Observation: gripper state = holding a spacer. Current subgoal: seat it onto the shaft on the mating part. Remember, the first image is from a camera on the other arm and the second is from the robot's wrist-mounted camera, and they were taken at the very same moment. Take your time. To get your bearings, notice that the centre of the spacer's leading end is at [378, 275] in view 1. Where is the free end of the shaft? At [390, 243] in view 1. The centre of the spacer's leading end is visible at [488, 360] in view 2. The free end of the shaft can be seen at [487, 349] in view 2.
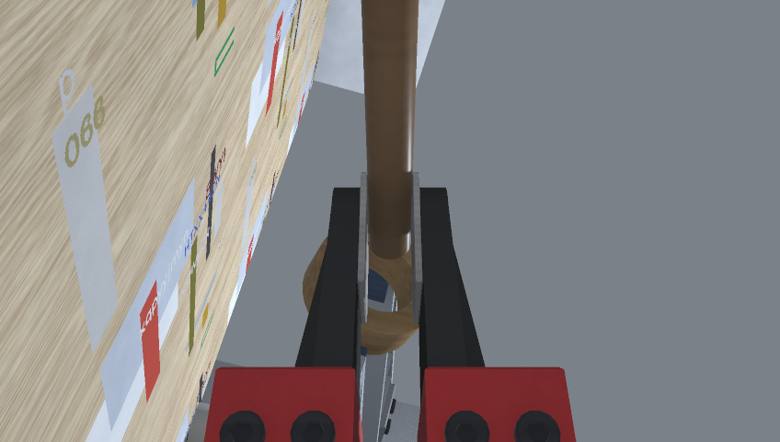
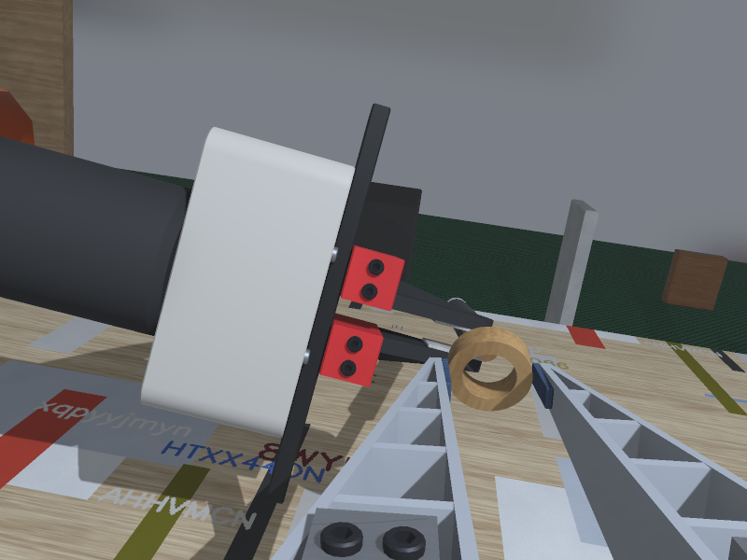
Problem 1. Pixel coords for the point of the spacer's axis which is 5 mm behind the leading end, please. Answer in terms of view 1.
[368, 288]

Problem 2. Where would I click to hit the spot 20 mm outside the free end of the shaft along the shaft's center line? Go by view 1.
[390, 306]

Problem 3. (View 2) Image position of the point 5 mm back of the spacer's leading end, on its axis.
[489, 370]

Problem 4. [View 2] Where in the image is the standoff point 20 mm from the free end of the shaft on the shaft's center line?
[495, 360]

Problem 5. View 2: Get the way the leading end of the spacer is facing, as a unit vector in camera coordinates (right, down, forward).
[0.13, -0.45, 0.88]

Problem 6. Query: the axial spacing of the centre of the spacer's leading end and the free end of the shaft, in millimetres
9.3 mm

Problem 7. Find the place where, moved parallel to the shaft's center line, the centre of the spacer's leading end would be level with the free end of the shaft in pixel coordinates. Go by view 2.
[485, 356]

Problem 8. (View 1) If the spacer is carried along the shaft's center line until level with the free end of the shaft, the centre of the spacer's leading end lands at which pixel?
[378, 244]

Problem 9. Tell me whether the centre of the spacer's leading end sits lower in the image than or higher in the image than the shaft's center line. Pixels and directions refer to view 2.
Lower

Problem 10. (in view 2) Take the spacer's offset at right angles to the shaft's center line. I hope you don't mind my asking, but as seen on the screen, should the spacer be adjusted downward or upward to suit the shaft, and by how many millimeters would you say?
Upward, 2.1 mm

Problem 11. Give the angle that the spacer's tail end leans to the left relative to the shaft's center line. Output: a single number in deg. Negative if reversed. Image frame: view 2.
+4

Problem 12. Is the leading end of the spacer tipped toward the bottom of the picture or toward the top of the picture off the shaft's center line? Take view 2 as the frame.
Up

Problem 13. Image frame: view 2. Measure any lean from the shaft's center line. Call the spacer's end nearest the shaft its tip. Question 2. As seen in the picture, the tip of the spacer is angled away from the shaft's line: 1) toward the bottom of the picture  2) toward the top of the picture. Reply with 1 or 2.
2

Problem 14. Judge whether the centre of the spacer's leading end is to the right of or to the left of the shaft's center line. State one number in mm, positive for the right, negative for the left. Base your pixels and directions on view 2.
-0.8

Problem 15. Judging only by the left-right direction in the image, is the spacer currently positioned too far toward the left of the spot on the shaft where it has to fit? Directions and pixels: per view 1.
Yes

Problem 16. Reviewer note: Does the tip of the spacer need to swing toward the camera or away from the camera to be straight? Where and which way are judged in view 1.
The tip needs to swing 3° away from the camera.

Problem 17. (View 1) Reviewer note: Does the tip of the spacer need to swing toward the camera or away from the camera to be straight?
The tip needs to swing 3° away from the camera.
